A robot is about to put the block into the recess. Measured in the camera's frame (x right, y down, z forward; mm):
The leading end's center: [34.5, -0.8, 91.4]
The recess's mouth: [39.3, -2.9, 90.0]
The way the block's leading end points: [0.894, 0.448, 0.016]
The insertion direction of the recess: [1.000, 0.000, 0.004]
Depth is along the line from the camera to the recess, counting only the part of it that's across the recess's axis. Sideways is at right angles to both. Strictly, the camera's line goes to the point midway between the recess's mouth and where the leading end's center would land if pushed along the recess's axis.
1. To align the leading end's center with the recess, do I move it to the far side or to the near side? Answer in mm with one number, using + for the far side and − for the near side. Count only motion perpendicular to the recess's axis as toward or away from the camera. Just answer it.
-1.4

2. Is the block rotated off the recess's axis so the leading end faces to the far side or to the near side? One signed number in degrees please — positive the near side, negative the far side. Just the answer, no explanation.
0

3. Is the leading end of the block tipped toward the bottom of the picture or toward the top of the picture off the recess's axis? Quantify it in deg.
down, 27°

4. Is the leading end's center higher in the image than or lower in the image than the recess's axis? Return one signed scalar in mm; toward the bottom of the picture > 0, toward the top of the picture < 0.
2.1
